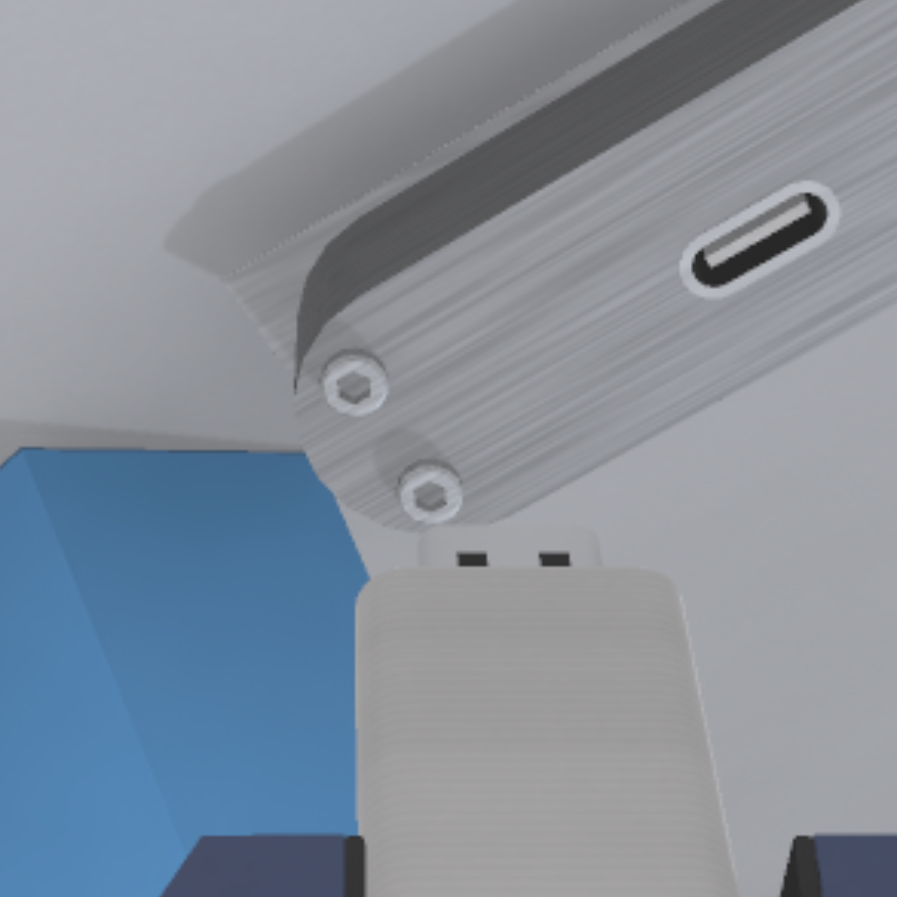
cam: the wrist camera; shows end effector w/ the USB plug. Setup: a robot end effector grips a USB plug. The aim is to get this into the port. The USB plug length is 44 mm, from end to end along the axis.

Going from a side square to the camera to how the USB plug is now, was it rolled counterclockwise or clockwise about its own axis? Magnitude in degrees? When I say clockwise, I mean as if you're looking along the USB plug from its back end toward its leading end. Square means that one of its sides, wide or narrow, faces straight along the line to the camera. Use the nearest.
clockwise, 7 degrees
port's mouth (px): (759, 240)
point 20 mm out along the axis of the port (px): (802, 391)
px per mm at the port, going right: 17.2
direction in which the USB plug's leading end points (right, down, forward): [0.00, -0.59, 0.81]
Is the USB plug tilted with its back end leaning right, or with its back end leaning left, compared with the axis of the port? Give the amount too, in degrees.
0 degrees
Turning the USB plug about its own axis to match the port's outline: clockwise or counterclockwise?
counterclockwise
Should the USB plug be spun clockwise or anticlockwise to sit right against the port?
anticlockwise
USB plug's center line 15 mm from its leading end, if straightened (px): (523, 724)
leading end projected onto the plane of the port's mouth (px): (476, 171)
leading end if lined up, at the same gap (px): (869, 626)
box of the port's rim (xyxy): [692, 192, 827, 287]
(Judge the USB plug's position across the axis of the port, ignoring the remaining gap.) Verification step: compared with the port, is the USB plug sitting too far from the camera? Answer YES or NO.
NO
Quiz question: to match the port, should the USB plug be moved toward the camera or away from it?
Away from it
